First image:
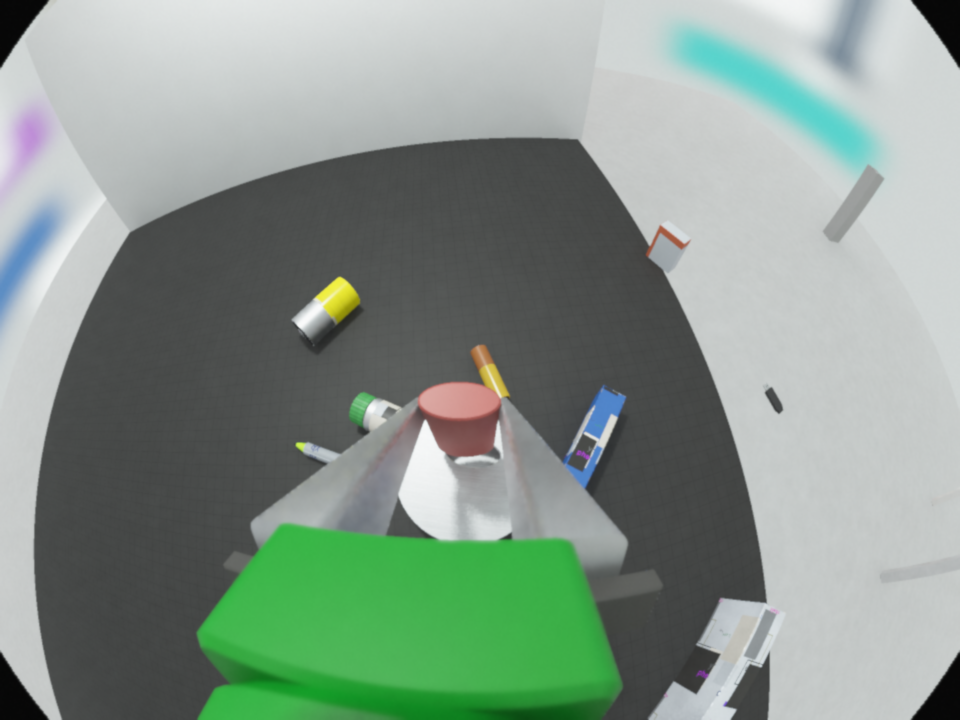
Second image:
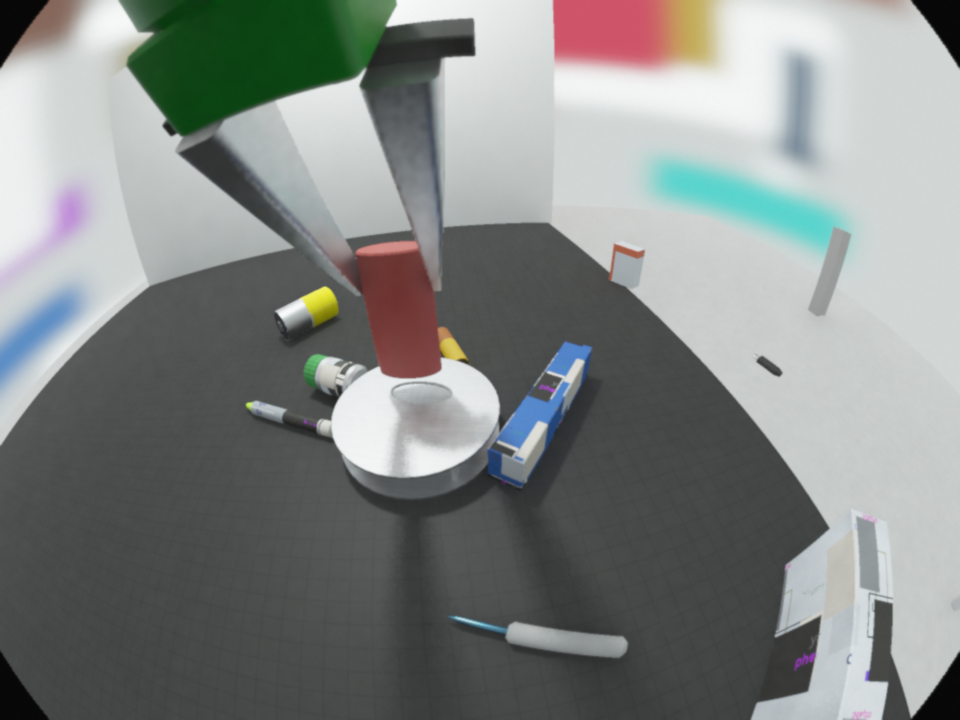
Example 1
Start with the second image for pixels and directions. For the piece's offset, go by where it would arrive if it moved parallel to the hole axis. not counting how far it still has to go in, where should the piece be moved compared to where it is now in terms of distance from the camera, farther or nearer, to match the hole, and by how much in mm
nearer, 4 mm

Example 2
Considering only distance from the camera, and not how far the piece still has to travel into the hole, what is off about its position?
It is too far from the camera

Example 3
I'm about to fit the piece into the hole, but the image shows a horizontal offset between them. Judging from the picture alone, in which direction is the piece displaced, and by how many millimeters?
Left, 4 mm.

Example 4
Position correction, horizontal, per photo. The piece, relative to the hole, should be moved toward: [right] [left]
Right

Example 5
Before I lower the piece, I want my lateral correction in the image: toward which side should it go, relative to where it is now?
The right.

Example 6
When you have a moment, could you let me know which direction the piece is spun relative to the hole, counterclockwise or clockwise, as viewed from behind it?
Counterclockwise

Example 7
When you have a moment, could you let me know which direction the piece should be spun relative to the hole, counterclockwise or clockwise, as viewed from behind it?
Clockwise
